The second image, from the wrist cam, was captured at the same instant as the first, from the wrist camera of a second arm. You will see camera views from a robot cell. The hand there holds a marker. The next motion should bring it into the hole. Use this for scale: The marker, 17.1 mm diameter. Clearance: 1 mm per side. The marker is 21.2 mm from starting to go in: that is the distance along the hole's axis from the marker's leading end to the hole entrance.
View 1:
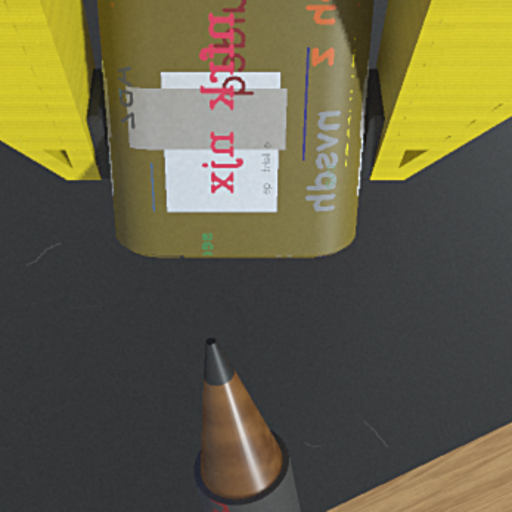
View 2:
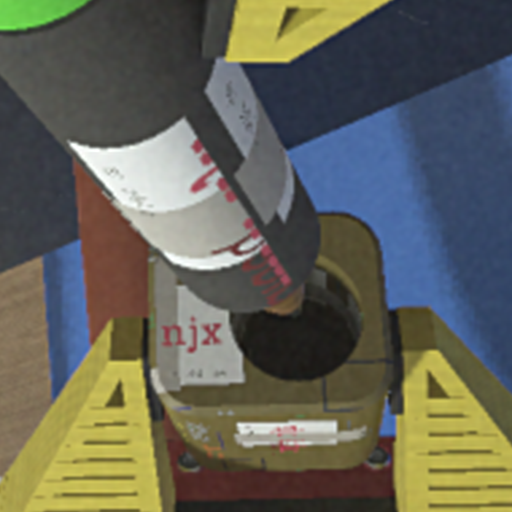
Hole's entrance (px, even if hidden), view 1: (209,211)
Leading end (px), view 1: (210,341)
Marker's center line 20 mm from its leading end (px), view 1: (232,429)
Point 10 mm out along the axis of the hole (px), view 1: (210,266)
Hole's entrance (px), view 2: (295,314)
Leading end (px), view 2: (294,309)
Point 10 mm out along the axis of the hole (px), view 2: (294,296)
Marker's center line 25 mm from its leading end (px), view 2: (251,247)
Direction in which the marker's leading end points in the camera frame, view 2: [0.33, 0.45, 0.83]
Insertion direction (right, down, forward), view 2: [0.16, 0.43, 0.89]
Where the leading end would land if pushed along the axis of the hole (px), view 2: (296,346)
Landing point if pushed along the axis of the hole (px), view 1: (208,227)
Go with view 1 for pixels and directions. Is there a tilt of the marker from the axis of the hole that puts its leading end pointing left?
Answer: Yes
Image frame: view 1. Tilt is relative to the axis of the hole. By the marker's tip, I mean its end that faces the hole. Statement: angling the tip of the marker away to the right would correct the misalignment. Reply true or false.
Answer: true
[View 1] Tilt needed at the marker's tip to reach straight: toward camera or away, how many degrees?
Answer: Away, 2°
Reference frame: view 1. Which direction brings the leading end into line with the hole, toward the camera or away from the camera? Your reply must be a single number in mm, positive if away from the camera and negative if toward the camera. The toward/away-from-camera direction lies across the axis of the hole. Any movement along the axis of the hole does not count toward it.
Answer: 4.6
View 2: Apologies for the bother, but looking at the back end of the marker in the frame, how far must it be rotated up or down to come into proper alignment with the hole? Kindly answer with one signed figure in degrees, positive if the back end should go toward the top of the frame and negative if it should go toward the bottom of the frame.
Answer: -2°
